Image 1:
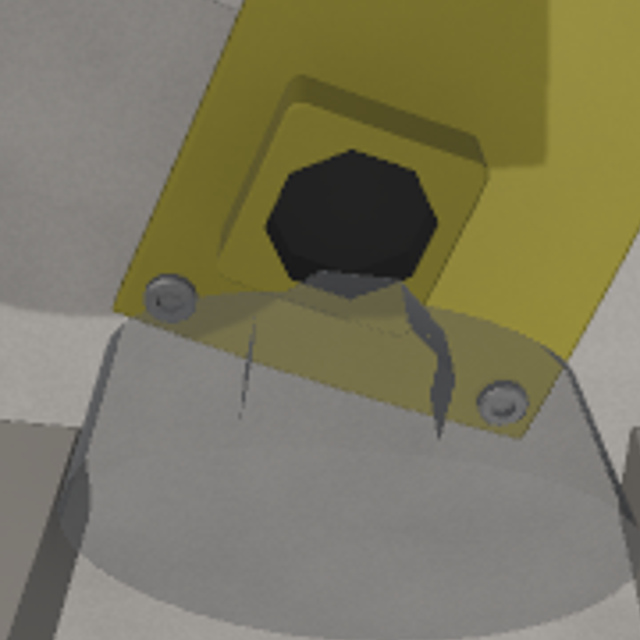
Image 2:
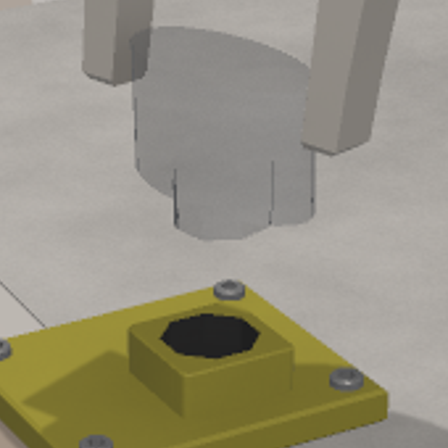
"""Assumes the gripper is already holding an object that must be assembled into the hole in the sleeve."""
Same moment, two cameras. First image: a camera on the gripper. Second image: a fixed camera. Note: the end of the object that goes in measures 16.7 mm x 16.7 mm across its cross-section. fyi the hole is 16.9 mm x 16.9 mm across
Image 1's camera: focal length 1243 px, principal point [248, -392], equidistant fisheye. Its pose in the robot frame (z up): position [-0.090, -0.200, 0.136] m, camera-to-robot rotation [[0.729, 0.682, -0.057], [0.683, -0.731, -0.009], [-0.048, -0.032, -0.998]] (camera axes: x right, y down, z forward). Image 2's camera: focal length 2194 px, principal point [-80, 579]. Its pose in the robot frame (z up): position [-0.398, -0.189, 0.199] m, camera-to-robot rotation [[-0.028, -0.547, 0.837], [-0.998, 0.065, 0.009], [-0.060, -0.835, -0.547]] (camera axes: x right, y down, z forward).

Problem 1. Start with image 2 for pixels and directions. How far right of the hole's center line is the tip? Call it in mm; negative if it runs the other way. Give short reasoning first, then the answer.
Tip at [223, 220], hole at [210, 335]
Gap along the axis ≈ 22.3 mm
Pushed straight in, it lands at [221, 334]
Its miss has a component of 11.6 px right
Scale that way ≈ 5.6 px/mm
Offset = 11.6 / 5.6 = 2.1 mm
Answer: 2.1
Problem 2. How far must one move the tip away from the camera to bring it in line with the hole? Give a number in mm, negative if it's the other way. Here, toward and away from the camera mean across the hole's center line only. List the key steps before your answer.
Image 2: tip at [223, 220], hole at [210, 335]
Image 1: tip at [343, 350], hole at [351, 226]
Let g be the gap along the axis, d the offset away from image 2's camera, and s the offset to the right in image 2
s ≈ 2.1 mm
In image 2 it looks 20.1 mm out along the axis: 0.89 g + 0.46 d = 20.1
In image 1 it looks -1.4 mm across the axis (right is positive): 0.56 d - 0.83 s = -1.4
Solving: g = 22.3 mm, d = 0.6 mm
Answer: -0.6
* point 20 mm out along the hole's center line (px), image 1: [358, 321]
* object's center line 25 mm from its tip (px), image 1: [355, 514]
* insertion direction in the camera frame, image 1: [0.05, 0.03, 1.00]
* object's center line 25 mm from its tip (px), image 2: [220, 84]
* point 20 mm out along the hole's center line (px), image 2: [211, 233]
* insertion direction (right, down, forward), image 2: [0.06, 0.83, 0.55]
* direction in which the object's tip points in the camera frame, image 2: [0.10, 0.82, 0.56]
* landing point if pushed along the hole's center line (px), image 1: [339, 240]
